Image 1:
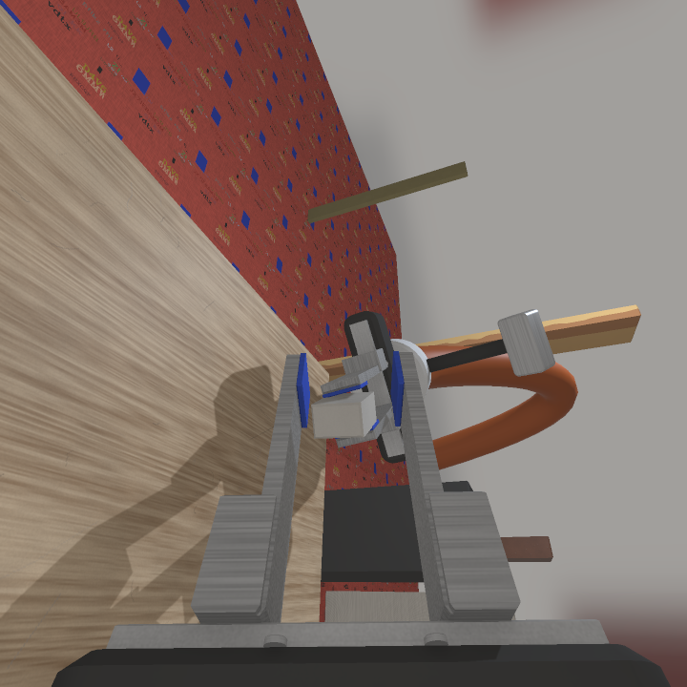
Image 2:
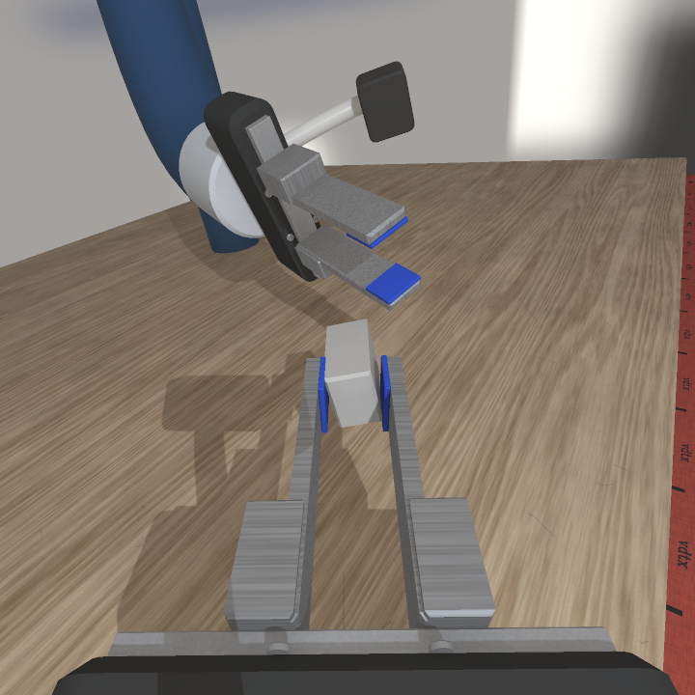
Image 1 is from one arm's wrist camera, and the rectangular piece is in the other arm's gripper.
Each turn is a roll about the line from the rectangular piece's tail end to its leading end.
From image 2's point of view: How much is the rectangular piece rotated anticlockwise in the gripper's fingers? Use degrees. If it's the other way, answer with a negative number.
+11

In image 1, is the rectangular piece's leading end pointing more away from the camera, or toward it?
toward

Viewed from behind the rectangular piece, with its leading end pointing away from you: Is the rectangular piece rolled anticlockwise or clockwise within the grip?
anticlockwise
